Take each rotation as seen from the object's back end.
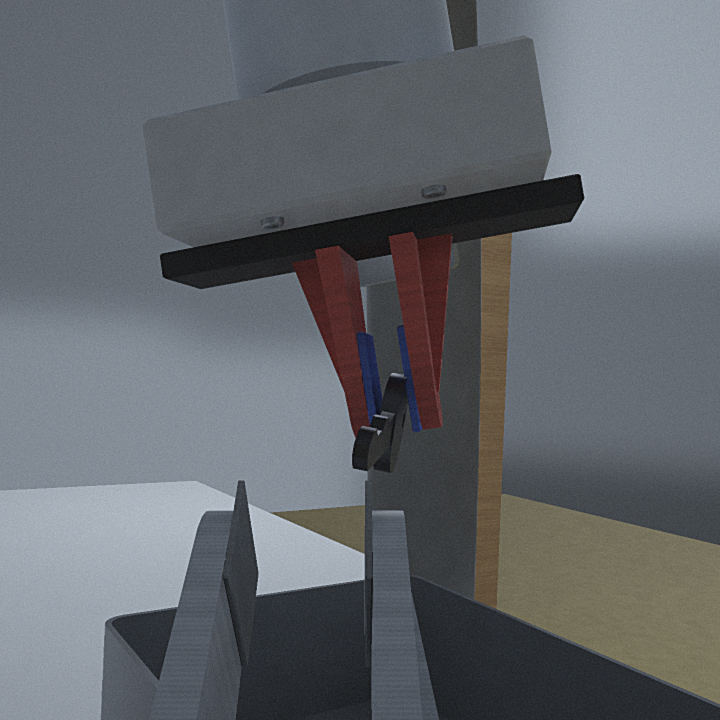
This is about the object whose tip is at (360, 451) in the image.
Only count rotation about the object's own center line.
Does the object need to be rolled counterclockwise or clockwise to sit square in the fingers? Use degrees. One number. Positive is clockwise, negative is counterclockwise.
19
